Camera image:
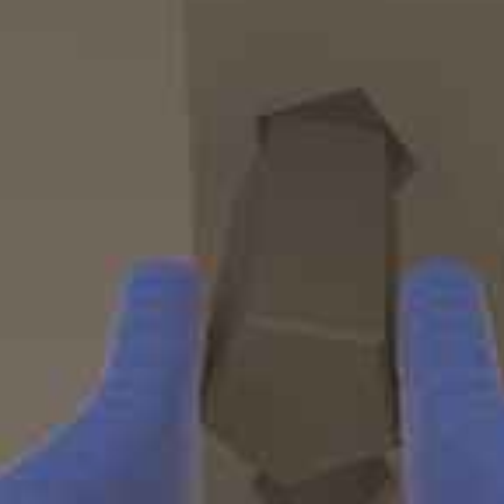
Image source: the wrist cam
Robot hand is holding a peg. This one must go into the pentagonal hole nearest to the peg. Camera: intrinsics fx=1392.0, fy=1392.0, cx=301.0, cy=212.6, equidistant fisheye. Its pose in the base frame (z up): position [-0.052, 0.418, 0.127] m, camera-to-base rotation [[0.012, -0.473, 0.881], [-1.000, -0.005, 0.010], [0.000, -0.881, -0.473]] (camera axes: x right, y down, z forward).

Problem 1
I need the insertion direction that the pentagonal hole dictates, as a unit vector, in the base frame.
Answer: [1.00, 0.00, 0.00]
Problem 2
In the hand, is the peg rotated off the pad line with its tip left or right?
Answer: Right
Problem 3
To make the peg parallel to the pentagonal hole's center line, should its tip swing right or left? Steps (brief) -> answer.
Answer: Tip at [320, 186]
30 mm back along its center line: [306, 342]
If it were straight, that would be at [321, 347]
The difference has a component of 14.7 px left
At about 11.78 px/mm, that's 14.7 / 11.78 = 1.2 mm
Its rear end leans asin(1.2 / 30) = 2° that way, so its tip points right
Answer: Left
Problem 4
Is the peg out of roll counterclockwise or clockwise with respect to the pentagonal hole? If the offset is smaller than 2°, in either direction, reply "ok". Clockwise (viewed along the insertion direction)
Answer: Clockwise
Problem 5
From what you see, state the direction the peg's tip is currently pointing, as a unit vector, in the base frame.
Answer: [1.00, -0.04, -0.01]
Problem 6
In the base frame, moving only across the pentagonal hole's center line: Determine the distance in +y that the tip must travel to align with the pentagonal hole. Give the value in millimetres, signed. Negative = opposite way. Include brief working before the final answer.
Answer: Move right ≈ 1.0 mm, along [0.00, -1.00, 0.02]
Move away from the camera ≈ -1.6 mm, along [0.00, -0.02, -1.00]
y: 1.0 × -1.0 + -1.6 × -0.02 = -1.0 mm
Answer: -1.0
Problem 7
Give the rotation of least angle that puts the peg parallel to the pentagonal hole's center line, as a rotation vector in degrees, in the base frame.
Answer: [0, -1, 2]
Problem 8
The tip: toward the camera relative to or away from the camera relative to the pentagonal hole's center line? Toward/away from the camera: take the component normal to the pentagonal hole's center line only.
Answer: Away
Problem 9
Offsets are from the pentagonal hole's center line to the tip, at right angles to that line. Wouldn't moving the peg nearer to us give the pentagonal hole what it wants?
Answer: Yes
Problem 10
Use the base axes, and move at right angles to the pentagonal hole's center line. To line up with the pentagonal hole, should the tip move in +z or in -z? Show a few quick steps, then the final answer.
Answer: Move right ≈ 1.0 mm, along [0.00, -1.00, 0.02]
Move away from the camera ≈ -1.6 mm, along [0.00, -0.02, -1.00]
z: 1.0 × 0.02 + -1.6 × -1.0 = 1.6 mm
Answer: +z
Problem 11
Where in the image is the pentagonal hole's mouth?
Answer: [330, 164]
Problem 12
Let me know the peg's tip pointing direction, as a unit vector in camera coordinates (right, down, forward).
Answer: [0.05, -0.46, 0.89]
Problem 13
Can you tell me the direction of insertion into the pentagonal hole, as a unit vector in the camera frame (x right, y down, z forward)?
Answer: [0.01, -0.47, 0.88]
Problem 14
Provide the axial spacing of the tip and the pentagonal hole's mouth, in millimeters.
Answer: 1.7
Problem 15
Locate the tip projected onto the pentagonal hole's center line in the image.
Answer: [330, 171]
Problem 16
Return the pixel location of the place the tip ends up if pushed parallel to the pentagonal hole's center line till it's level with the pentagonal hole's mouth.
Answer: [320, 178]
